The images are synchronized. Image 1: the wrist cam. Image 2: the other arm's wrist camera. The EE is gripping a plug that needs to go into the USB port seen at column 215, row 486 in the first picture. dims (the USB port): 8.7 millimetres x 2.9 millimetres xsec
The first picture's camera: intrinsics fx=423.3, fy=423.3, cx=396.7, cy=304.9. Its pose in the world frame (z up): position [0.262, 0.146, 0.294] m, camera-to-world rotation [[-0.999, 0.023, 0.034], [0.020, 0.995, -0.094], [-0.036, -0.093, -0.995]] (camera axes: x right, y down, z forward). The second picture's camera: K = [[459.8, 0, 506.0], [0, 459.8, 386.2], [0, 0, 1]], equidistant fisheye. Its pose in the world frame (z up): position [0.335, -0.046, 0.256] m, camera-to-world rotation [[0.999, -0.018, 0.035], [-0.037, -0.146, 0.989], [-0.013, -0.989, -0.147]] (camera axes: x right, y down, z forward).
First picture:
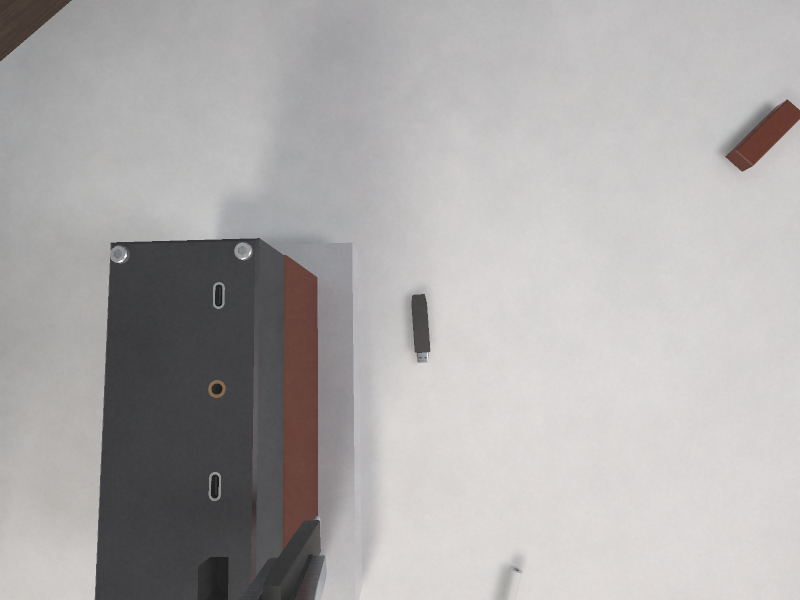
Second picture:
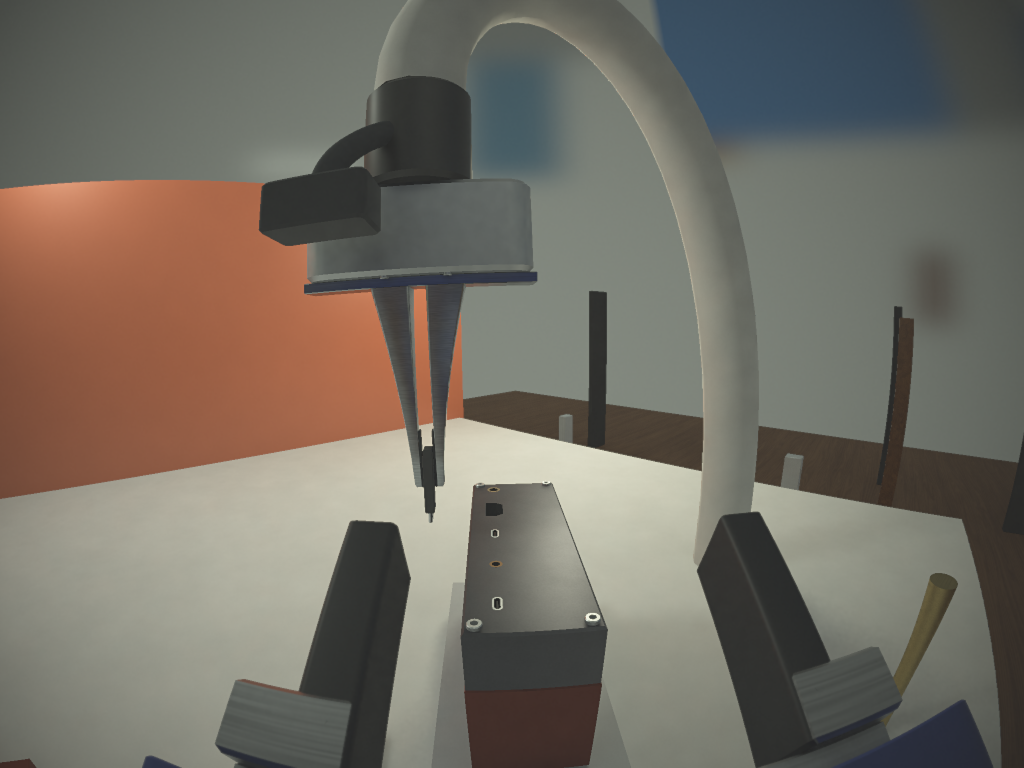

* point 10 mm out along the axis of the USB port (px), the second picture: (494, 518)
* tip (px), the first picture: (317, 527)
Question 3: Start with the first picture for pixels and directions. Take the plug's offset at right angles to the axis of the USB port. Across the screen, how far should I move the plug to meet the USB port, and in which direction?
39.0 mm to the left
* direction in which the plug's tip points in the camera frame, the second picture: [-0.01, 0.99, 0.16]
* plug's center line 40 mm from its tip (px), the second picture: (428, 458)
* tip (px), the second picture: (431, 520)
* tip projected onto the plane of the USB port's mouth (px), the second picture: (431, 524)
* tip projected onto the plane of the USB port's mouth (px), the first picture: (318, 524)
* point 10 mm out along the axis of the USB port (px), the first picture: (201, 496)
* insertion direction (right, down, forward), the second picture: [0.01, 0.99, 0.15]
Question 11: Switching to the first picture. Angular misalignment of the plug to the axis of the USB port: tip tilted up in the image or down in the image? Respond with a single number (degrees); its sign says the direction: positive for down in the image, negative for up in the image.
1
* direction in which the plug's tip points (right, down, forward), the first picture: [0.06, 0.11, 0.99]
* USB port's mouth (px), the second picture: (494, 533)
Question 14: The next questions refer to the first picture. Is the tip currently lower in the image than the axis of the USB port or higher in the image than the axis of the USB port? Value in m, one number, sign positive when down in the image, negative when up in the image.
0.0130
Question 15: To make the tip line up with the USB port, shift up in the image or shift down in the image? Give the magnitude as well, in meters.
up, 0.0130 m
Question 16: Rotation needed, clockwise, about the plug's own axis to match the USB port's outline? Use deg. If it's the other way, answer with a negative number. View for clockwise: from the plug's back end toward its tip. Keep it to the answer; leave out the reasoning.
2
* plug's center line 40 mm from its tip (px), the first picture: (280, 589)
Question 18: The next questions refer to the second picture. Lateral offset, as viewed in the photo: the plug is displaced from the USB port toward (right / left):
Left
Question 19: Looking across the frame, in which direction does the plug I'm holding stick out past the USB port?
To the left.
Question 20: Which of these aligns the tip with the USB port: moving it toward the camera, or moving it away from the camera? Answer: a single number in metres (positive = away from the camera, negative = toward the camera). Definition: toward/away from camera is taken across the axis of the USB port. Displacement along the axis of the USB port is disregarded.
-0.0166
